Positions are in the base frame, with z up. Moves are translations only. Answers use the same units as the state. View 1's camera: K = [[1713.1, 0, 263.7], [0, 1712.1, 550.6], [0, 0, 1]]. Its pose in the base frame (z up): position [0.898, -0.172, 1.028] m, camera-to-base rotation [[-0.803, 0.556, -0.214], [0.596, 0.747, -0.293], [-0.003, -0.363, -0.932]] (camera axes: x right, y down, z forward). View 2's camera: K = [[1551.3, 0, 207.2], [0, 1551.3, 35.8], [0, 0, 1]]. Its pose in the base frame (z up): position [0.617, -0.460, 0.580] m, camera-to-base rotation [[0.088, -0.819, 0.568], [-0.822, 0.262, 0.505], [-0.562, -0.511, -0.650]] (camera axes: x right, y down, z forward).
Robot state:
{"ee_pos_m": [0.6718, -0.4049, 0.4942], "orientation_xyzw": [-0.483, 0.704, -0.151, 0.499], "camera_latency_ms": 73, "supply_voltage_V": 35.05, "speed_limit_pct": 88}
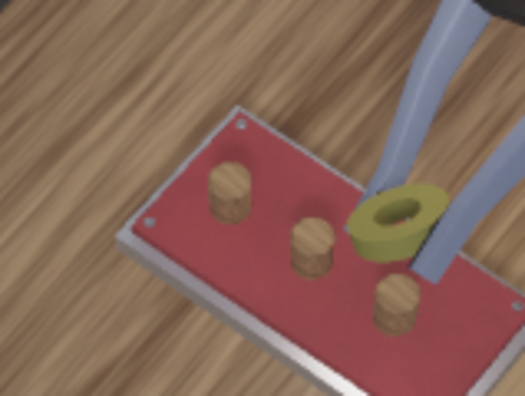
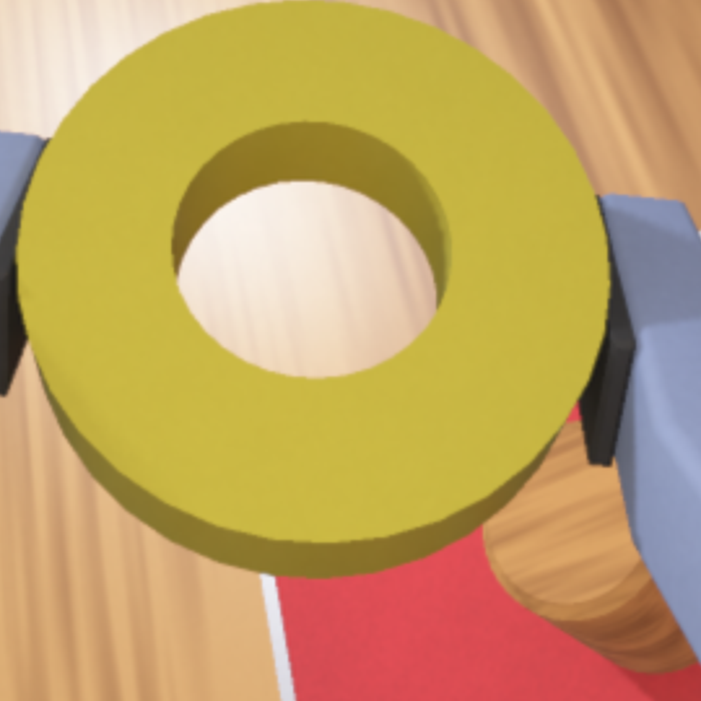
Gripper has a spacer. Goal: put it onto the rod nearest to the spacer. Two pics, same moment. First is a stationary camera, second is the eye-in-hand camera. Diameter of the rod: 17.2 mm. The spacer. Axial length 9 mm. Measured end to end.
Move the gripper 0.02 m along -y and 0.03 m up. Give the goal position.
[0.6718, -0.4249, 0.5242]
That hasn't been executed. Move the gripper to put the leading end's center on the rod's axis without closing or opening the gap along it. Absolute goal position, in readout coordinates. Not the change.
[0.6706, -0.4048, 0.4942]
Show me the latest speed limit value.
88%
